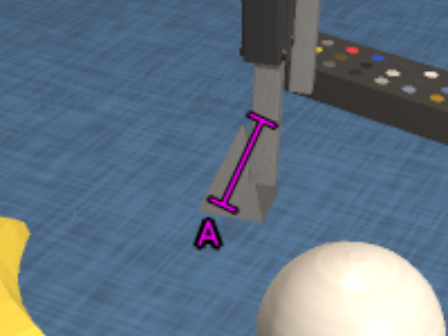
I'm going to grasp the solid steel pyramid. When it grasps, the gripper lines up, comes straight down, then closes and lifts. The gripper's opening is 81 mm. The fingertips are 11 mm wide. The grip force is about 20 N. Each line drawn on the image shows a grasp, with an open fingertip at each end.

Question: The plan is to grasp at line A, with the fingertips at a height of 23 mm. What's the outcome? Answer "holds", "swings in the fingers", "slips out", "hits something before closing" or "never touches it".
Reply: holds
